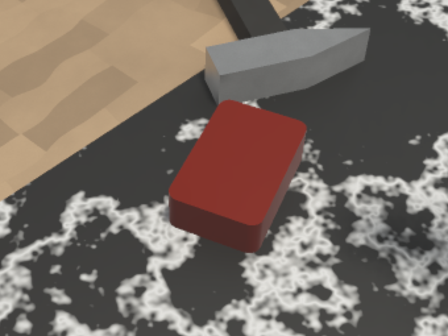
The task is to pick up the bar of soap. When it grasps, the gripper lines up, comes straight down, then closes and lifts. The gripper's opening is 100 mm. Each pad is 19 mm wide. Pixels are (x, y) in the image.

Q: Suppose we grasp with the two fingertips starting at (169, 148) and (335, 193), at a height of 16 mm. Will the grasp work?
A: Yes.
